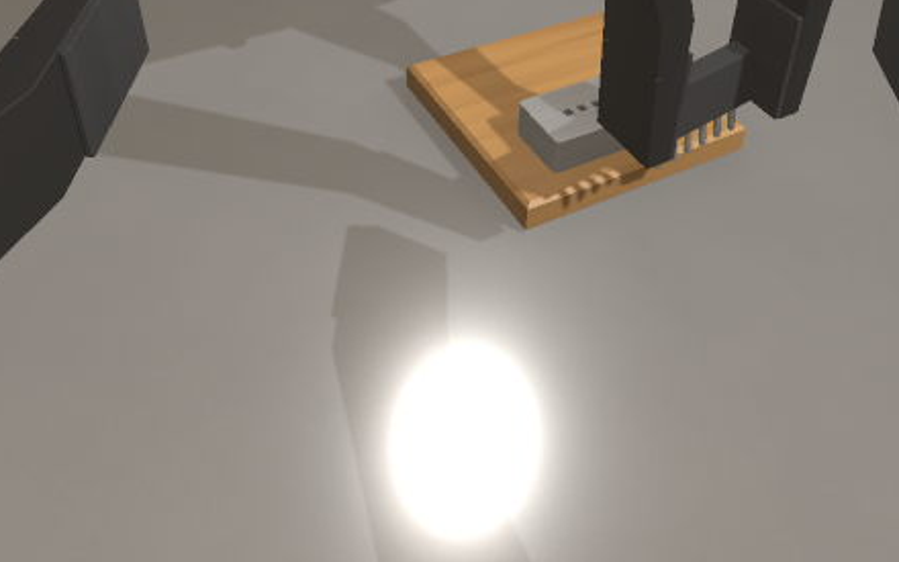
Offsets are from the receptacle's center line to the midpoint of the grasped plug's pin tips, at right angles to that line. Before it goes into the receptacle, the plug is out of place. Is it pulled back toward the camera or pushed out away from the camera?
Pulled back

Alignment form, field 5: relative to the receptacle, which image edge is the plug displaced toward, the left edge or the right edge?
Right edge

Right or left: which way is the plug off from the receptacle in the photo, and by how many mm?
Right, 19.5 mm

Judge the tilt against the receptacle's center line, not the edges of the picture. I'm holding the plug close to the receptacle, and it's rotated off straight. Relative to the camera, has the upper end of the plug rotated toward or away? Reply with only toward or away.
toward

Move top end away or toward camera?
away

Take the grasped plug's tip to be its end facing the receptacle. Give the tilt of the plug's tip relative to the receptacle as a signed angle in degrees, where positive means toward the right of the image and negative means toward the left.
+8°

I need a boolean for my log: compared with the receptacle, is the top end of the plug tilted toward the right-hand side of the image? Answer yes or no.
no
